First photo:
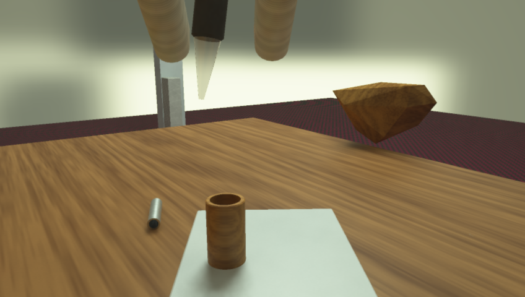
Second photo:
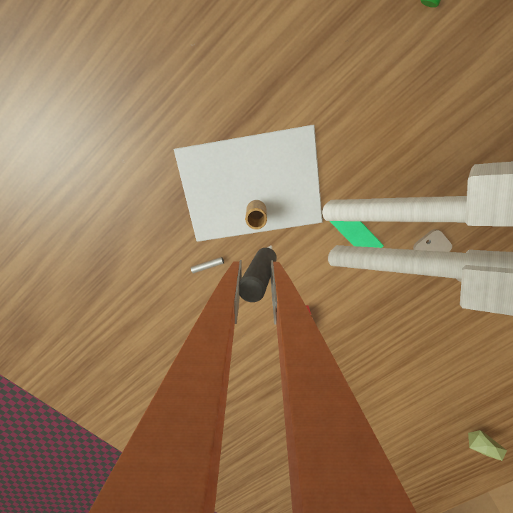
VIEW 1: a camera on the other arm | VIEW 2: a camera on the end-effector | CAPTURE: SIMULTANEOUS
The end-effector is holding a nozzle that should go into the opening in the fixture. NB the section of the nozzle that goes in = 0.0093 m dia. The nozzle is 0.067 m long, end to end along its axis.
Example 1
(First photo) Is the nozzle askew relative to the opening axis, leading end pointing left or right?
Left

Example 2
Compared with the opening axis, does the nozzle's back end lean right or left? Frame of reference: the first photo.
Right

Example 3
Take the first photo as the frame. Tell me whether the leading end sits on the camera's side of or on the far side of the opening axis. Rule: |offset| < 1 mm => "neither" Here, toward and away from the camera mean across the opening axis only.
Camera's side

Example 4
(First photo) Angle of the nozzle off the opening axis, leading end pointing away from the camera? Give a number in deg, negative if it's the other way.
-7

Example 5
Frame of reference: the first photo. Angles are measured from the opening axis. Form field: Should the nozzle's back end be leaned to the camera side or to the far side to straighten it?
The back end should be leaned 7° to the camera side.

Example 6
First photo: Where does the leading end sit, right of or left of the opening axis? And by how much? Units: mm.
Left, 8 mm

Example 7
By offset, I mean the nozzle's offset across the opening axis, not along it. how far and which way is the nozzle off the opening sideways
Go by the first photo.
8 mm left

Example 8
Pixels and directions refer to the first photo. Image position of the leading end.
x=201, y=99

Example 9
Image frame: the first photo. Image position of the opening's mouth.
x=225, y=199

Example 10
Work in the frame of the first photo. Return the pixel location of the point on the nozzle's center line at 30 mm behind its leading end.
x=210, y=12

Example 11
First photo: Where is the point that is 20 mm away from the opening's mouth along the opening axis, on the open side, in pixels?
x=224, y=150

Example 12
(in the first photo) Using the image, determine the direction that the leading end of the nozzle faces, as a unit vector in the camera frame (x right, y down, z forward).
[-0.12, 0.99, 0.10]

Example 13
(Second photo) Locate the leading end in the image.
x=271, y=247

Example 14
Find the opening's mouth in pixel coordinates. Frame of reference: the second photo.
x=256, y=219

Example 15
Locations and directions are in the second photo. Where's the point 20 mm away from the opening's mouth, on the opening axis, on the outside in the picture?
x=256, y=227

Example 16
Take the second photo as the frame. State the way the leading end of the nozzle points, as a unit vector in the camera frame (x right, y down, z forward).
[0.16, -0.29, 0.94]

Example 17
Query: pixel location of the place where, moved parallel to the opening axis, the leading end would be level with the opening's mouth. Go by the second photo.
x=268, y=226

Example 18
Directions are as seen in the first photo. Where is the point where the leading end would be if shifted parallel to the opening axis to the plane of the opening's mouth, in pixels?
x=205, y=207
